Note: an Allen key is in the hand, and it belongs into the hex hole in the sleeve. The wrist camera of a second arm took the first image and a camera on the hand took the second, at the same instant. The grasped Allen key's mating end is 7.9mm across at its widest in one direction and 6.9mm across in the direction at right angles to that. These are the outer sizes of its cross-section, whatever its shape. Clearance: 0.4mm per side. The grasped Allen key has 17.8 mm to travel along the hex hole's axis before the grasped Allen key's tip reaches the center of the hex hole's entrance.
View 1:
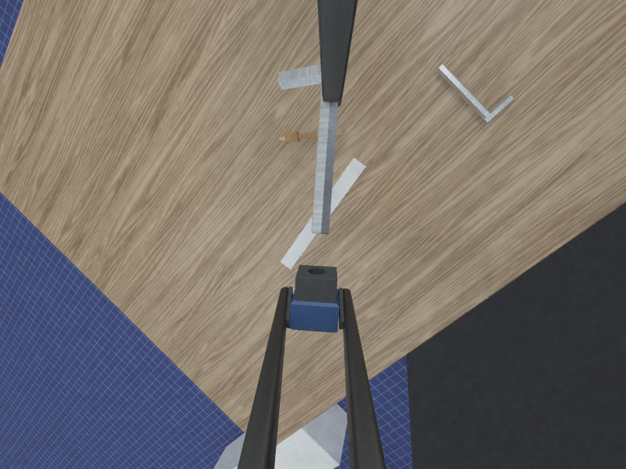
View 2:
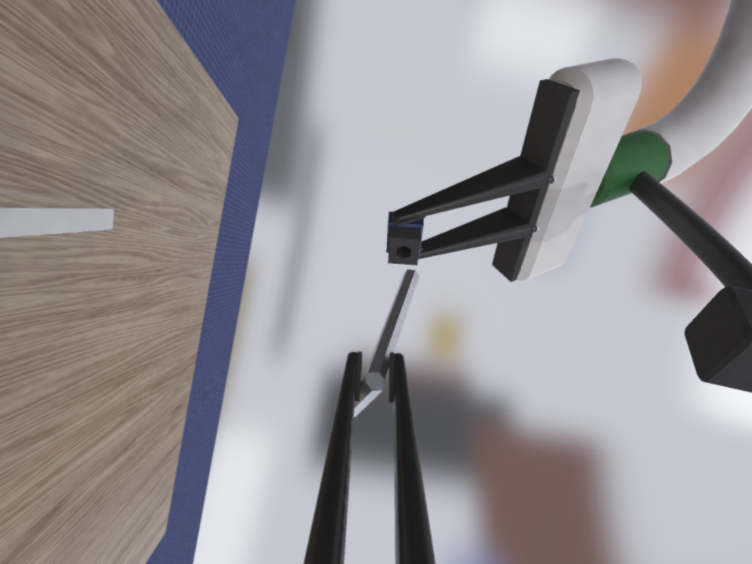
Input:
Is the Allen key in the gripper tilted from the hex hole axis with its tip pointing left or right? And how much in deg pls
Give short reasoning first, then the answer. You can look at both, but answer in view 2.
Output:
Tip at (411, 274)
50 mm back along its center line: (383, 353)
If it were straight, that would be at (410, 358)
The difference has a component of 27.8 px left
At about 2.57 px/mm, that's 27.8 / 2.57 = 10.8 mm
Its rear end leans asin(10.8 / 50) = 12° that way, so its tip points right
=> right, 12°
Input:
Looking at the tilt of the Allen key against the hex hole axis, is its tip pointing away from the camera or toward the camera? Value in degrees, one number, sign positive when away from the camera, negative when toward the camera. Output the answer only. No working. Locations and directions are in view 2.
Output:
+1
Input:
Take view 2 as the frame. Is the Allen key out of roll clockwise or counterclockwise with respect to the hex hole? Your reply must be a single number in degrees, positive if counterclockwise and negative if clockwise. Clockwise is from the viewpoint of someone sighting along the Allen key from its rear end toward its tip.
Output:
-23
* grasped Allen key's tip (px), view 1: (319, 233)
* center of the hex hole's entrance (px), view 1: (317, 271)
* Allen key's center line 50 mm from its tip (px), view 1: (328, 110)
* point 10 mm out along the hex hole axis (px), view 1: (318, 249)
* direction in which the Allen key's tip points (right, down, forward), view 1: [-0.07, 1.00, 0.02]
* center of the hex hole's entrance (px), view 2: (403, 252)
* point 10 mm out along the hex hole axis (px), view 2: (403, 264)
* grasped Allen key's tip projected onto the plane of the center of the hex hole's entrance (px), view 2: (412, 252)
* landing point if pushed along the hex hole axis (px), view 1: (317, 274)
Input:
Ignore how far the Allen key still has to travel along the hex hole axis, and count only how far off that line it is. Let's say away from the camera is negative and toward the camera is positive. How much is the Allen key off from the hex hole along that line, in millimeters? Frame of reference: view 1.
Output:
+4.3 mm
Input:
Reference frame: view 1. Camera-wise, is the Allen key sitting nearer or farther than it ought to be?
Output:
nearer
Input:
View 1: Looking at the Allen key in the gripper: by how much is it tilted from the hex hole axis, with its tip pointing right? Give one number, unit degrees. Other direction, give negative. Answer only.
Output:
-1
